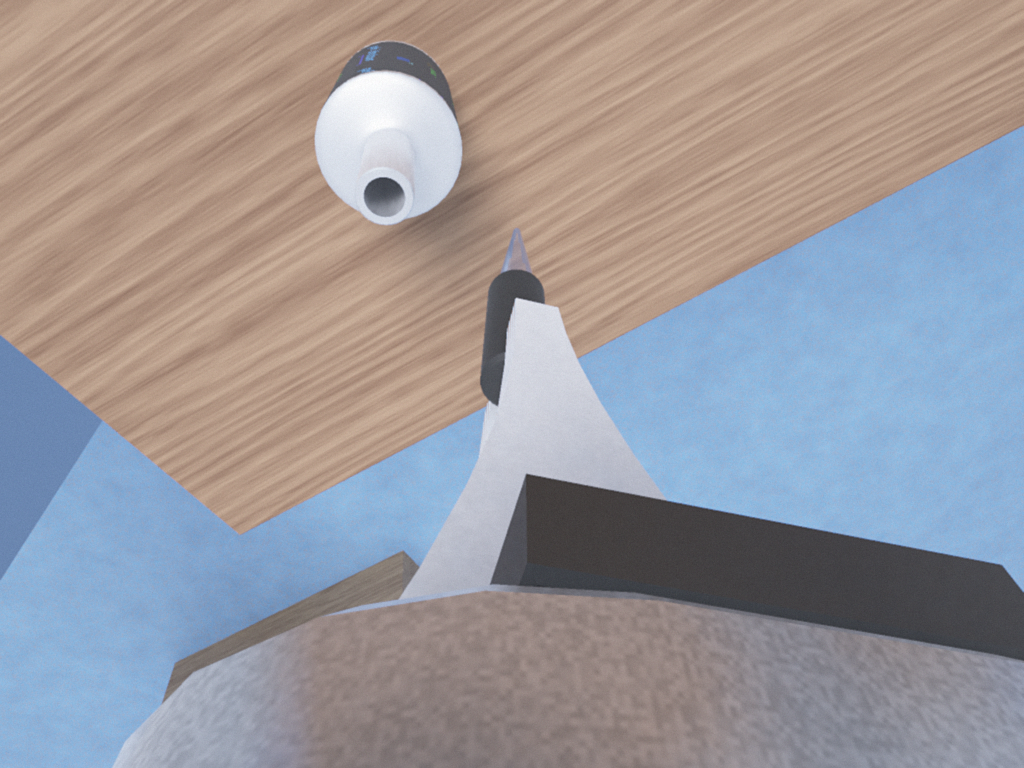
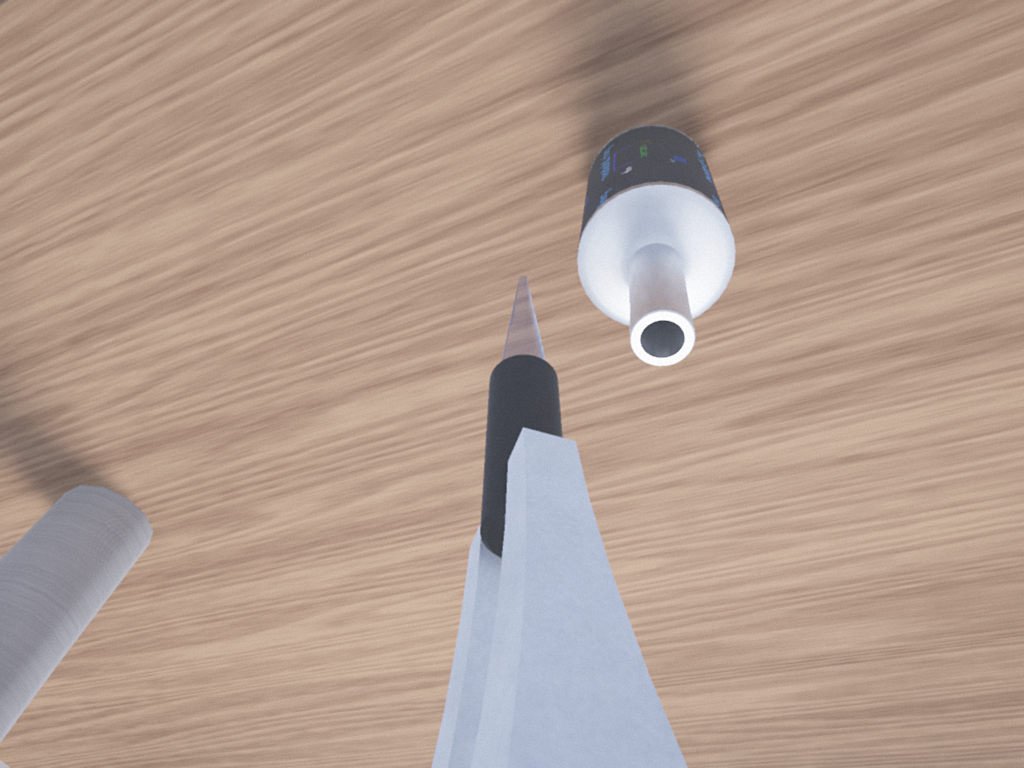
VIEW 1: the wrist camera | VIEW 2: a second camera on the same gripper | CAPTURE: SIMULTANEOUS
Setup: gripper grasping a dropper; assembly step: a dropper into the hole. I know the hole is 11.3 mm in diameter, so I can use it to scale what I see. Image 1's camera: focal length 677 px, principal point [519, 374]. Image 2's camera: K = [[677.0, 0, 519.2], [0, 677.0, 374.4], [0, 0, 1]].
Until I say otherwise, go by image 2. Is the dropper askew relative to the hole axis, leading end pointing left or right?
left
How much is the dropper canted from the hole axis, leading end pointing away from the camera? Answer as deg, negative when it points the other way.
-1.9
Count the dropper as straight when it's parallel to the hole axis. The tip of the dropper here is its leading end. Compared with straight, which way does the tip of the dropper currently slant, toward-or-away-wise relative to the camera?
Toward the camera
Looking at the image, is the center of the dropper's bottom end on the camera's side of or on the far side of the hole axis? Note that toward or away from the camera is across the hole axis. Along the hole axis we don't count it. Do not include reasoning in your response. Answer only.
camera's side
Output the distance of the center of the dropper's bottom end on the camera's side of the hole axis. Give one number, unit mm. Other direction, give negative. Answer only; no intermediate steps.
14
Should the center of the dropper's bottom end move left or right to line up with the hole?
right
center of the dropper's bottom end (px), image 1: [516, 231]
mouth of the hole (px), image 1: [384, 197]
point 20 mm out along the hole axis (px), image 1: [381, 223]
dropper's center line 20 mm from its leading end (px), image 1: [516, 257]
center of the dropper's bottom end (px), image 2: [522, 279]
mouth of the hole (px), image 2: [662, 339]
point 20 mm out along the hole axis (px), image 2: [666, 383]
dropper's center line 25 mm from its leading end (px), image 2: [523, 332]
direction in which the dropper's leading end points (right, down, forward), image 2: [0.00, -0.58, 0.82]
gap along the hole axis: 0 mm
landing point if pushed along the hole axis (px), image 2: [523, 278]
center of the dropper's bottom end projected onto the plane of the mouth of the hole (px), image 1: [516, 231]
